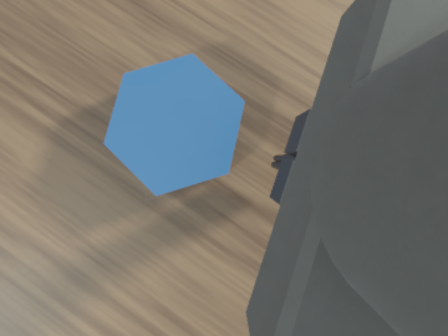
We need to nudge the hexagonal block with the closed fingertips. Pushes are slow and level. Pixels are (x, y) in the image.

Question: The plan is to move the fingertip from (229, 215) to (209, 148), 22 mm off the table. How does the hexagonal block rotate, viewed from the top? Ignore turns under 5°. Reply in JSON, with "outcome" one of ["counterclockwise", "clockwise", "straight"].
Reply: {"outcome": "counterclockwise"}
